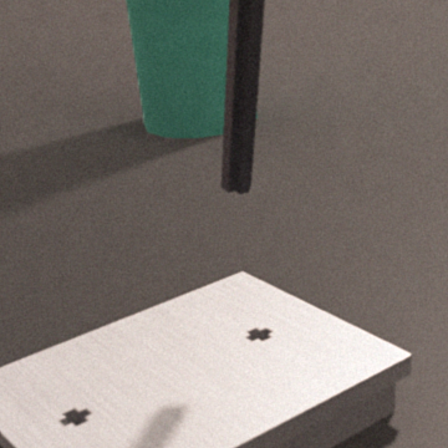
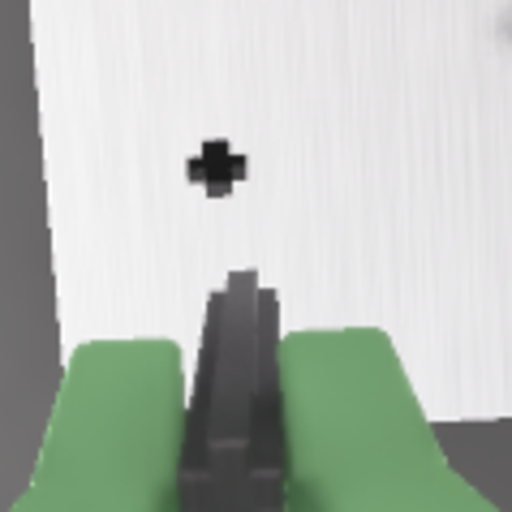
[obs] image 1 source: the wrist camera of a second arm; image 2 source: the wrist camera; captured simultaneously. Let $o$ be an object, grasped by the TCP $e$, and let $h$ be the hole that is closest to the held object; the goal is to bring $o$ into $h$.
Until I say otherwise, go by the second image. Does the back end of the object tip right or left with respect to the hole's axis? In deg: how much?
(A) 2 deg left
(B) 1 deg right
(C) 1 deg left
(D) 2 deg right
A
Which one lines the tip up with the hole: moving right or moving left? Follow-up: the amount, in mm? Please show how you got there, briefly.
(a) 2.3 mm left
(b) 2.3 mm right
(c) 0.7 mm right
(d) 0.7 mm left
Tip at (244, 303), hole at (217, 169)
Gap along the axis ≈ 41.0 mm
Pushed straight in, it lands at (236, 181)
Its miss has a component of 18.5 px right
Scale that way ≈ 8.12 px/mm
Offset = 18.5 / 8.12 = 2.3 mm
Final answer: a
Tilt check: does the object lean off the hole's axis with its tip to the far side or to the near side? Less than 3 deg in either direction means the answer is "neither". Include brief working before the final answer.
If it were straight, the object would be seen about 21° from end-on
It's seen about 10° from end-on
Its back end leans 21 - 10 = 11° to the near side, so its tip points to the far side
Final answer: far side
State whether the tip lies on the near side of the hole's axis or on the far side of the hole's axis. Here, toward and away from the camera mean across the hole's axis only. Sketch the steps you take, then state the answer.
The second image: tip at (244, 303), hole at (217, 169)
The first image: tip at (236, 188), hole at (259, 334)
Let g be the gap along the axis, d the offset away from the second image's camera, and s the offset to the right in the second image
s ≈ 2.3 mm
In the second image it looks 13.8 mm out along the axis: 0.3 g + 0.95 d - 0.02 s = 13.8
In the first image it looks 35.9 mm out along the axis: 0.87 g + 0.4 d - 0.28 s = 35.9
Solving: g = 41.3 mm, d = 1.5 mm
Final answer: far side
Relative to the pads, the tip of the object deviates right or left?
right
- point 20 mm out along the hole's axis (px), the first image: (253, 266)
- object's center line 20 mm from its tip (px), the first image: (240, 108)
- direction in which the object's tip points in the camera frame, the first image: [-0.08, 0.72, 0.69]
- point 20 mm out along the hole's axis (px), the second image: (219, 222)
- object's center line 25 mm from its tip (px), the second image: (241, 351)
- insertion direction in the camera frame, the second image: [0.03, -0.23, 0.97]
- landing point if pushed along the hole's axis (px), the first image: (248, 334)
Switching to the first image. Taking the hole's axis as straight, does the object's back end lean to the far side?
no
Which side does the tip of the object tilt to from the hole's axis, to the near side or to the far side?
far side
